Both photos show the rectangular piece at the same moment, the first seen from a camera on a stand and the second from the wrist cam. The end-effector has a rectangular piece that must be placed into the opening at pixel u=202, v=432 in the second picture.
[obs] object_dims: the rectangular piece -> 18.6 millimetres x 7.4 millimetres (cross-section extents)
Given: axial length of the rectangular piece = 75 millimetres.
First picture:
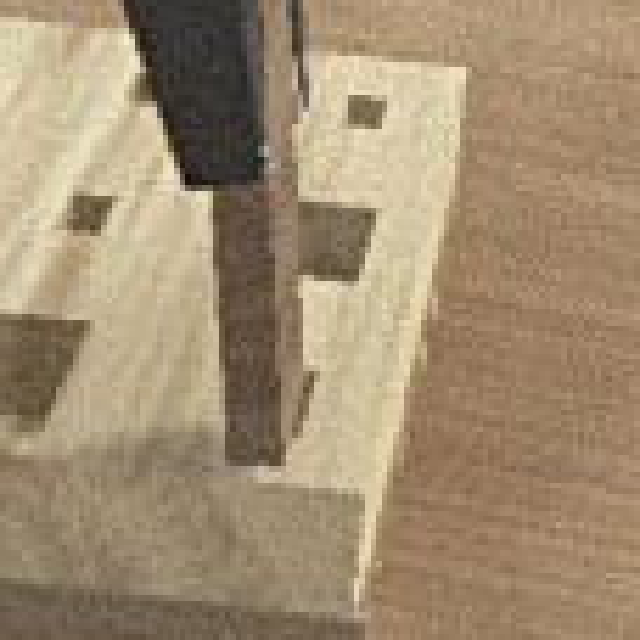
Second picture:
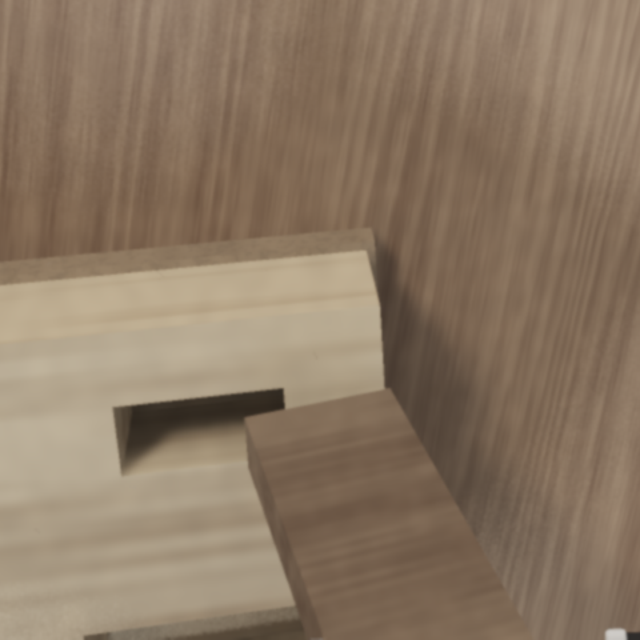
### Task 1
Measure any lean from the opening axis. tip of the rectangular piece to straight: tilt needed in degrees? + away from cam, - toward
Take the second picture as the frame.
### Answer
+4°

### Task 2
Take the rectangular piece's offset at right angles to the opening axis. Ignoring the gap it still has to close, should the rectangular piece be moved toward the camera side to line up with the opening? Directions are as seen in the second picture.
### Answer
No

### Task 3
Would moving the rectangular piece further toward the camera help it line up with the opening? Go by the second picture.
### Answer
No

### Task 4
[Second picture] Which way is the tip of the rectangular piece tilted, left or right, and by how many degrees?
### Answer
Left, 11 degrees

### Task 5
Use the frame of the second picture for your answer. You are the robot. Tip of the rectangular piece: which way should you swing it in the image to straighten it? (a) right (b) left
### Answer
a

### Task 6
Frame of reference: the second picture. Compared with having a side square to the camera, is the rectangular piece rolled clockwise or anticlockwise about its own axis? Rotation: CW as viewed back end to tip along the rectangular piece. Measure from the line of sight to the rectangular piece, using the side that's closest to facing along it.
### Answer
clockwise

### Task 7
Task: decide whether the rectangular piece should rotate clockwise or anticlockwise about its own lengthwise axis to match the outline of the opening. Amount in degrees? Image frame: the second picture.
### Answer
anticlockwise, 1 degree

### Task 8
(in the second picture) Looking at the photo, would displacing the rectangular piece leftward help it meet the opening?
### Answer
Yes

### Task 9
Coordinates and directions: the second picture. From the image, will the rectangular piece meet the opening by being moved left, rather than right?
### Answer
Yes
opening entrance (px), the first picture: [272, 399]
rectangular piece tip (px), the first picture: [266, 422]
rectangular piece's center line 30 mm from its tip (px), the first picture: [256, 229]
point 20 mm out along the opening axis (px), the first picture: [281, 264]
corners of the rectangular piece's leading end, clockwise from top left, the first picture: [249, 378], [305, 381], [283, 468], [226, 464]
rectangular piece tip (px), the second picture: [319, 427]
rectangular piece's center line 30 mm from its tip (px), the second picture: [390, 582]
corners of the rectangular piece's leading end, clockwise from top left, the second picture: [244, 417], [389, 388], [391, 436], [248, 467]
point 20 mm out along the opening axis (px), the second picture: [197, 523]
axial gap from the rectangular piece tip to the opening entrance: 4.0 mm
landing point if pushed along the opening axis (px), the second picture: [318, 411]
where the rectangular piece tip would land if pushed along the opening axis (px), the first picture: [264, 450]

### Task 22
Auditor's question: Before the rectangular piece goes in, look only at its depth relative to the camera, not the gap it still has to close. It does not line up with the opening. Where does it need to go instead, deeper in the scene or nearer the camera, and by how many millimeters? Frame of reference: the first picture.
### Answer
Deeper in the scene, 14.8 mm

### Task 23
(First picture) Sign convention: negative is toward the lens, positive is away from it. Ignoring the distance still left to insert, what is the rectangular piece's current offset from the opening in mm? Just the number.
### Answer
-14.8

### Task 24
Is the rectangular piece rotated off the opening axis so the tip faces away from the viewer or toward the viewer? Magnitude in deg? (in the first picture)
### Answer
away, 10 degrees

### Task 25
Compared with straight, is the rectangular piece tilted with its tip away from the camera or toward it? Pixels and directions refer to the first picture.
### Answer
It's tilted with its tip away from the camera.
